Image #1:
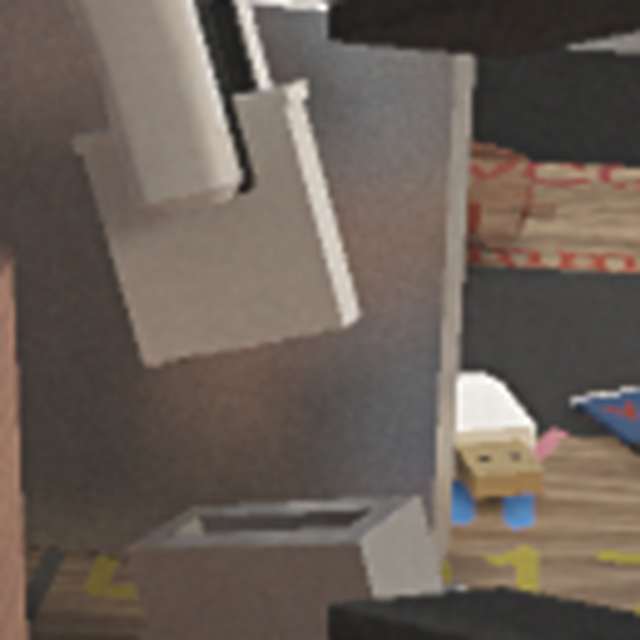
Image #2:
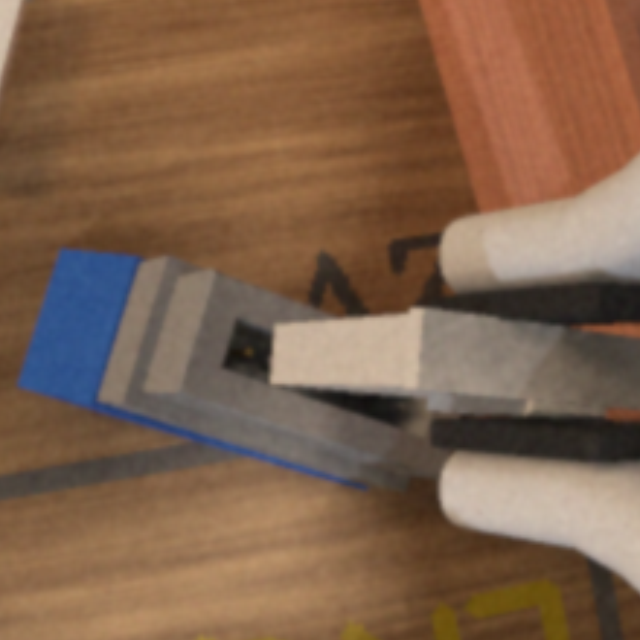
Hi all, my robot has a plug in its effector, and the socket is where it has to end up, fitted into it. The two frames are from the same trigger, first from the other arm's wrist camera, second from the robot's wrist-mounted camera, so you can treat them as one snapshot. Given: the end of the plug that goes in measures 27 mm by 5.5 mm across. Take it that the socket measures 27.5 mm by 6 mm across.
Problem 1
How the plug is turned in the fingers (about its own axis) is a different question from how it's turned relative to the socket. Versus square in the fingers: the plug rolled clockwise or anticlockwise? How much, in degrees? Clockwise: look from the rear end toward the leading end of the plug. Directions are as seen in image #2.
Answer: clockwise, 5 degrees
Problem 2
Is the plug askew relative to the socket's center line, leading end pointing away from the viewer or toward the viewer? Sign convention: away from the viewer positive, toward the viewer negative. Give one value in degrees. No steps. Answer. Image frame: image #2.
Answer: -1
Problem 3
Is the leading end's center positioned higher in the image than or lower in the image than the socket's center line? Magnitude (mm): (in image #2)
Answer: higher, 1 mm
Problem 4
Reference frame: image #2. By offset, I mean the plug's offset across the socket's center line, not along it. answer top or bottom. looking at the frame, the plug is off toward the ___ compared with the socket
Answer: top
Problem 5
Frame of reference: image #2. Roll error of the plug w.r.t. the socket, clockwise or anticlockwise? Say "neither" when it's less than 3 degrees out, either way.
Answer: anticlockwise
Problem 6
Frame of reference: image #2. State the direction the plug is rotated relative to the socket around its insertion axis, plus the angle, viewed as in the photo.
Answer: counterclockwise, 13°
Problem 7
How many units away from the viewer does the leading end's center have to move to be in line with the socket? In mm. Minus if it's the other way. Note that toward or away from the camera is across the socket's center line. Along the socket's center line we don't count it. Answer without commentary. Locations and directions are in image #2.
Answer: 4
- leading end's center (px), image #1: (251, 342)
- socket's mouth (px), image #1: (270, 522)
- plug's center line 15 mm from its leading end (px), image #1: (218, 223)
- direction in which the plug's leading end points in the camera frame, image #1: [0.25, 0.95, 0.20]
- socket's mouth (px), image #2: (333, 379)
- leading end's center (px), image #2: (396, 367)
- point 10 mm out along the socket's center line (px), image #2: (372, 380)
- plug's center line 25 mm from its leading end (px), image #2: (543, 366)
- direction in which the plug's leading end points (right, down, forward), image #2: [-0.56, 0.00, 0.83]
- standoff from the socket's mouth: 23 mm
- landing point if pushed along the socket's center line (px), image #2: (301, 367)
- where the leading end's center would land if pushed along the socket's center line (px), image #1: (298, 521)
